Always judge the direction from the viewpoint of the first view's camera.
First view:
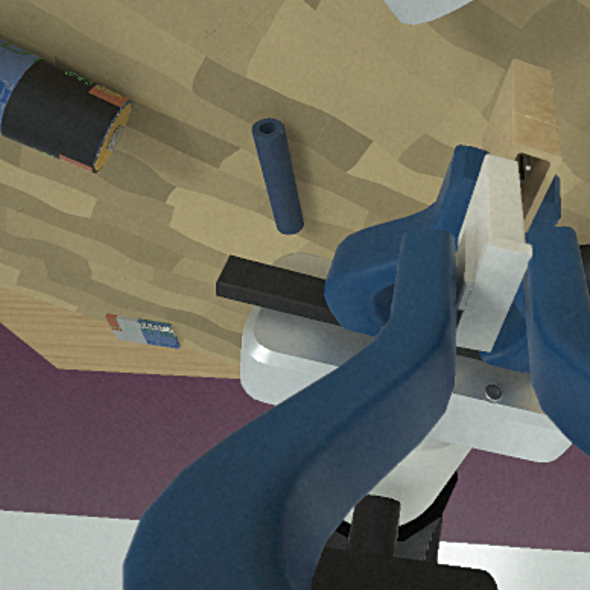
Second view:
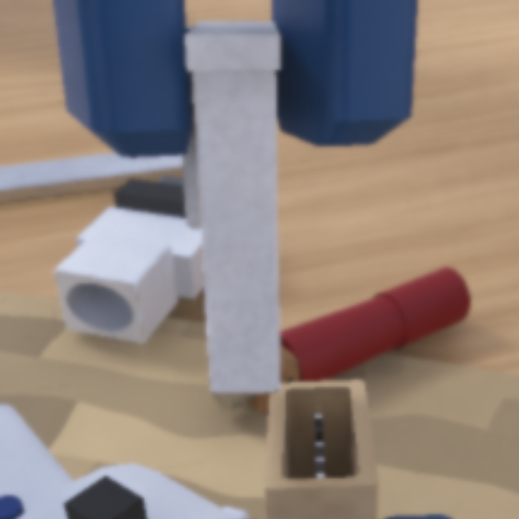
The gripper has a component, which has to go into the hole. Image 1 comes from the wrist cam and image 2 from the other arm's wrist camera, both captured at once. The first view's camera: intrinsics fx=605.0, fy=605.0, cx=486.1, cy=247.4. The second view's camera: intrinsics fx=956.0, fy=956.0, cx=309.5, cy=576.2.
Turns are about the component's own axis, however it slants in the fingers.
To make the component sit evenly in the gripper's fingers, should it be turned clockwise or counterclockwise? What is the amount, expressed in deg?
17° counterclockwise
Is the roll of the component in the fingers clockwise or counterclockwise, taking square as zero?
clockwise
